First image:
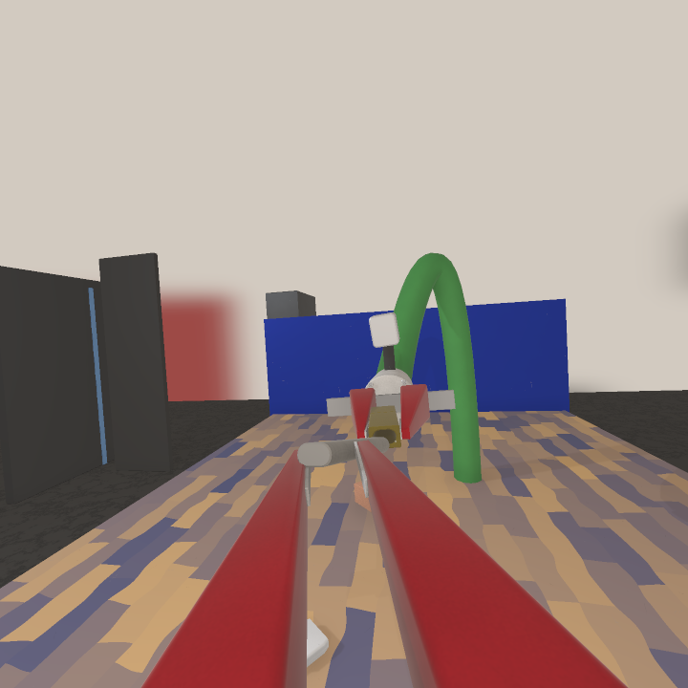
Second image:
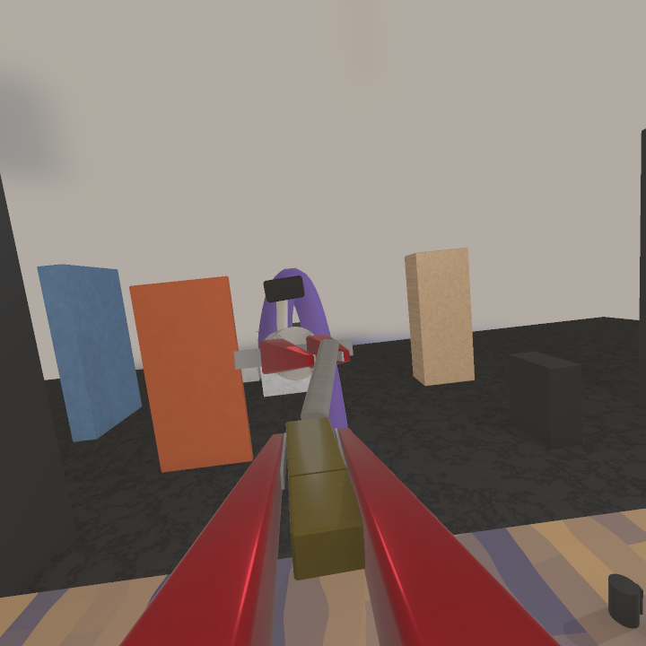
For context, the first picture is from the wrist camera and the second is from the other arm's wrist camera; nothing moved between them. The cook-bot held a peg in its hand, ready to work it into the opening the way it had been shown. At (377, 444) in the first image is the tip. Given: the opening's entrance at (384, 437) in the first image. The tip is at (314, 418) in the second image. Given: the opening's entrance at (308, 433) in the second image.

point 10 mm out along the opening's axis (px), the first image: (384, 441)
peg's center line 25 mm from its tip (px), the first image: (365, 446)
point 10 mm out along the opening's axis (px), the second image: (306, 424)
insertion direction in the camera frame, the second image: [0.13, 0.13, -0.98]
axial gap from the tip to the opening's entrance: 16.1 mm
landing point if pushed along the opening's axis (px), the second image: (317, 432)
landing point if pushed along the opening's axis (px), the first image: (377, 437)
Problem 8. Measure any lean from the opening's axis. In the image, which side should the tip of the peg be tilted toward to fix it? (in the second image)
Right
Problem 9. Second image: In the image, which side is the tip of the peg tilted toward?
Left
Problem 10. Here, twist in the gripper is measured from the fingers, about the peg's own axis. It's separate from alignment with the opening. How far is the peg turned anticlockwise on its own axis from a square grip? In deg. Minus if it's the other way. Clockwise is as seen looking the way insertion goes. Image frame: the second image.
-6
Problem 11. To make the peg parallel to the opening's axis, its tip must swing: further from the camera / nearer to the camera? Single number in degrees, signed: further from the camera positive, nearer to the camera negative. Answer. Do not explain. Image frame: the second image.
-13
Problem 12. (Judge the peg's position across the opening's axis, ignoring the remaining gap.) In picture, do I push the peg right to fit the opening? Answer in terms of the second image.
No
